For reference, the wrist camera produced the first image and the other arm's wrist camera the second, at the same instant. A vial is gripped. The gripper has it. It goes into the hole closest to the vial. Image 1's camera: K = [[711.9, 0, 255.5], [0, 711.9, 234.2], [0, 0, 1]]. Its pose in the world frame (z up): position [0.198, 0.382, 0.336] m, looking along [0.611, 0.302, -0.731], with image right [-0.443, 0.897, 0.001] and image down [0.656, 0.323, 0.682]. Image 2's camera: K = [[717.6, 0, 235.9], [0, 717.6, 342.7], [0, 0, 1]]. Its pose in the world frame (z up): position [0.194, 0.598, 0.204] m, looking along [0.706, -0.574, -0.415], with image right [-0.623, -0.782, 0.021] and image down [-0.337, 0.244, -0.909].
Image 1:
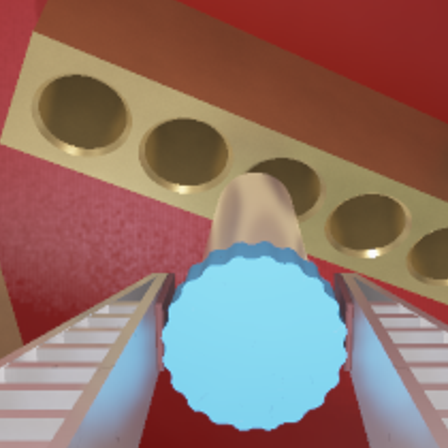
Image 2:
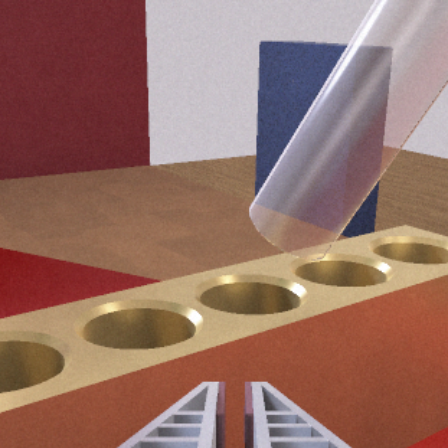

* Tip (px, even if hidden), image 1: (255, 209)
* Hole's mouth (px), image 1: (281, 193)
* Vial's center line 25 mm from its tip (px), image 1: (255, 223)
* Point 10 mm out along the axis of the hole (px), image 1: (281, 210)
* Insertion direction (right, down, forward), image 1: [0.00, -0.68, 0.73]
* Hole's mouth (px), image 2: (250, 292)
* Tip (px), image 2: (286, 233)
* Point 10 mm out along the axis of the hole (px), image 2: (251, 261)
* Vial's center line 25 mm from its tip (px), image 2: (332, 163)
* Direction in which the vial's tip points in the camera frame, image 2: [-0.47, 0.69, 0.55]
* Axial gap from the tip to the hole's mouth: 16.9 mm
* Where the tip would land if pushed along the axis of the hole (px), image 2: (283, 286)
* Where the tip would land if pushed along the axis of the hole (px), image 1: (255, 179)

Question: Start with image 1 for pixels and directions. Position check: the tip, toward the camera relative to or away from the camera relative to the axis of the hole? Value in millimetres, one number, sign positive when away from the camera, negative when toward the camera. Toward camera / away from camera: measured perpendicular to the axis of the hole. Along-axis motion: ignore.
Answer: -7.0

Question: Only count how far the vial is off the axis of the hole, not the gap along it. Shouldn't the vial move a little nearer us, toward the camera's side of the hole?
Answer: No

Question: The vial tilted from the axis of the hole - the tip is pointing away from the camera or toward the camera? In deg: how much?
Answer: 30 degrees away

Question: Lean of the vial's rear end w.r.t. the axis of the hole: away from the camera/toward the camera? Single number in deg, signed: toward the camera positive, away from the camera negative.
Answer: 30

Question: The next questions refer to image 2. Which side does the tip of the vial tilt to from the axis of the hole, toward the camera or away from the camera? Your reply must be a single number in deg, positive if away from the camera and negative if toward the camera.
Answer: 12

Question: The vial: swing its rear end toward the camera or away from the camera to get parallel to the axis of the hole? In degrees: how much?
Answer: 12 degrees away
